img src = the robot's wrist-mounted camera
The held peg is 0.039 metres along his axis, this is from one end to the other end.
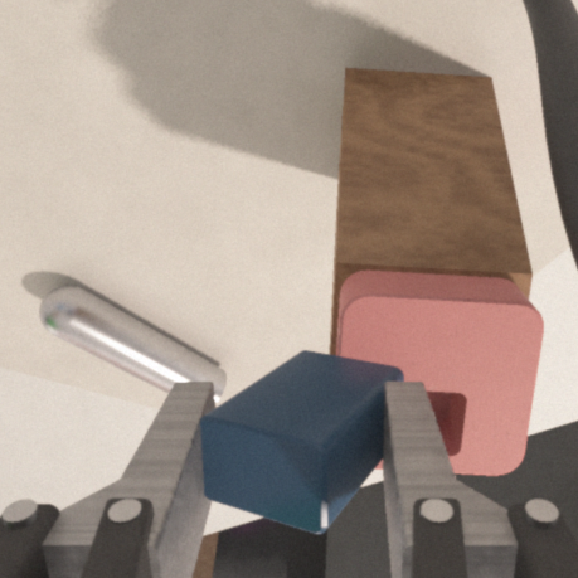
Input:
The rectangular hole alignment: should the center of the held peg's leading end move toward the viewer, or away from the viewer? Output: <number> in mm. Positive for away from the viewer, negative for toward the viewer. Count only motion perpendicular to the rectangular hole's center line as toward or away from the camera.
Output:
15.1

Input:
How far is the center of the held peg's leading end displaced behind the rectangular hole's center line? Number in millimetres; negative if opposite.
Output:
-15.1

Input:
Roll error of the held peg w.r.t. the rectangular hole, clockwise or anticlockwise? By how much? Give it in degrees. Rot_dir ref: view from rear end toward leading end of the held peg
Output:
4° anticlockwise

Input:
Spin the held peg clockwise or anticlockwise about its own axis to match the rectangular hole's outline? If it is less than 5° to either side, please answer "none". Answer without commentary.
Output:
none

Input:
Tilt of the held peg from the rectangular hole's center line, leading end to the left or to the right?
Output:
right

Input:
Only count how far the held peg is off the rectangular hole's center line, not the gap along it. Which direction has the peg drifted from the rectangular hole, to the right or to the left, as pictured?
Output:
It has drifted to the left.

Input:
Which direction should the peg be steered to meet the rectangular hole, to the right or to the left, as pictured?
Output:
It should be steered to the right.

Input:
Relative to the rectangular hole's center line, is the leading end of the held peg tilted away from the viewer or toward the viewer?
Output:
away

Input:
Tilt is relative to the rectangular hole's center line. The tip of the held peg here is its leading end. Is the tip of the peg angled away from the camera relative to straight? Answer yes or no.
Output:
yes

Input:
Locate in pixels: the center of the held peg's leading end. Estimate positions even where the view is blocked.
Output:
[350, 392]

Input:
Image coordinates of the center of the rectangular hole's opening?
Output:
[410, 422]

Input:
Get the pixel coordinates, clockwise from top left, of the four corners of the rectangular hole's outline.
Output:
[359, 387], [468, 393], [460, 456], [354, 451]

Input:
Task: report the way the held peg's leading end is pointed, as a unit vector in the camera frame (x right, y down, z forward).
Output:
[0.43, -0.21, 0.88]

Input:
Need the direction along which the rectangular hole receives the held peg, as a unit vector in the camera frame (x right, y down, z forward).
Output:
[-0.01, -0.28, 0.96]

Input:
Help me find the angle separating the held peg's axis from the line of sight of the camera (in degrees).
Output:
34

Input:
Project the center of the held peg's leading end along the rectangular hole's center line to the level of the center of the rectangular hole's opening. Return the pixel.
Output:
[349, 374]

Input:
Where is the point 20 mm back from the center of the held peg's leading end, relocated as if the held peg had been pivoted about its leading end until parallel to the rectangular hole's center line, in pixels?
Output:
[351, 438]
